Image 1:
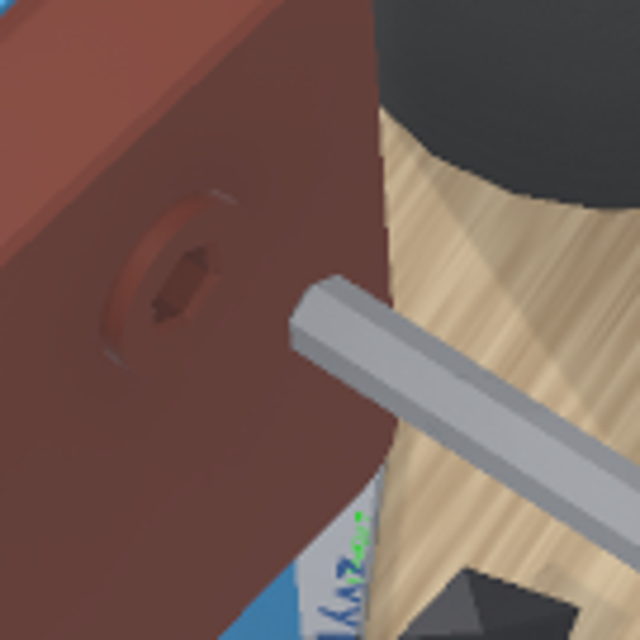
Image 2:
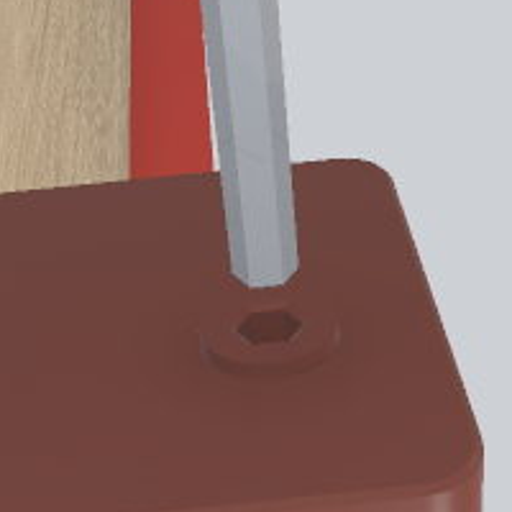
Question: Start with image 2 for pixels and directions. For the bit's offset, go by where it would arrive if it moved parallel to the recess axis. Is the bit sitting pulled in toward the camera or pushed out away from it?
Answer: Pulled in toward the camera, 4.6 mm.
